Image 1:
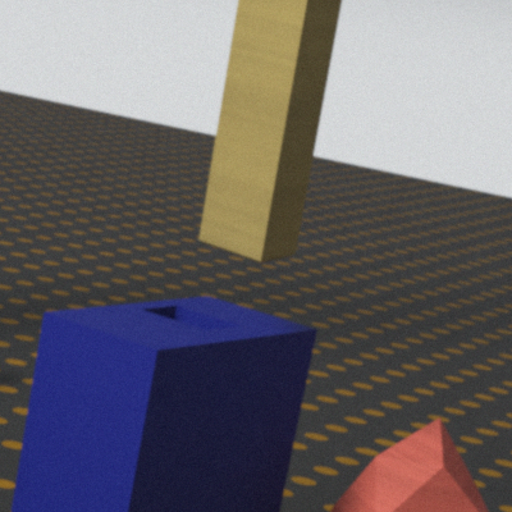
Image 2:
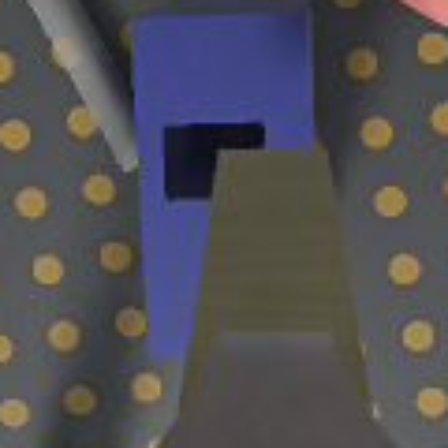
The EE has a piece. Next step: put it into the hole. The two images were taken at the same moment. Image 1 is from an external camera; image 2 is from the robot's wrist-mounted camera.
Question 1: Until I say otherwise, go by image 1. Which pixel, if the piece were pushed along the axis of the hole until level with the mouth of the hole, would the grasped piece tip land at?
(230, 330)
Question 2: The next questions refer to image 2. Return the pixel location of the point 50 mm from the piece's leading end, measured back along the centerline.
(274, 290)
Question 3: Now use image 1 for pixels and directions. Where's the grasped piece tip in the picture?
(246, 249)
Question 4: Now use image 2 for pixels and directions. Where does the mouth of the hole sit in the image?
(214, 161)
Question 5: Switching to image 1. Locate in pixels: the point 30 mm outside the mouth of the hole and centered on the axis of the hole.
(211, 209)
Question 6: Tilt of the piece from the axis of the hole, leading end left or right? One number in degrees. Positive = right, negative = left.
1.0
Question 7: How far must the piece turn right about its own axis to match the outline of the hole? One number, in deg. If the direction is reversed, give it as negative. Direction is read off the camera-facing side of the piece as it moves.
1.9
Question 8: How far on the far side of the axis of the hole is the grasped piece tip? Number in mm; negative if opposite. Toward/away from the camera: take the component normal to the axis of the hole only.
-7.8
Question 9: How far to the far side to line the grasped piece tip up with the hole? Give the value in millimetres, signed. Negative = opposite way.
7.8
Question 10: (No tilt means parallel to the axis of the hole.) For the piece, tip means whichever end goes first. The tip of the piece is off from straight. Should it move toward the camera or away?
toward
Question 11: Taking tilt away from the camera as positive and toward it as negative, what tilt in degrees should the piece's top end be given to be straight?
+6.0°
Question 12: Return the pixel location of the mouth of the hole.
(191, 317)
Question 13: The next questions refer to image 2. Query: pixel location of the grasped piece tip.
(273, 184)
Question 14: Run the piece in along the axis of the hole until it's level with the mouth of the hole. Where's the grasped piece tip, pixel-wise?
(277, 161)
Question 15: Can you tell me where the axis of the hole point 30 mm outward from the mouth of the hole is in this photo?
(198, 193)
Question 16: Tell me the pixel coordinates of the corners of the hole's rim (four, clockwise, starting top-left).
(161, 125), (263, 121), (267, 197), (165, 200)
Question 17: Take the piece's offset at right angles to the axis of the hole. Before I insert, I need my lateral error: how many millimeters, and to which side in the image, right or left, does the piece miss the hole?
13.6 mm, right
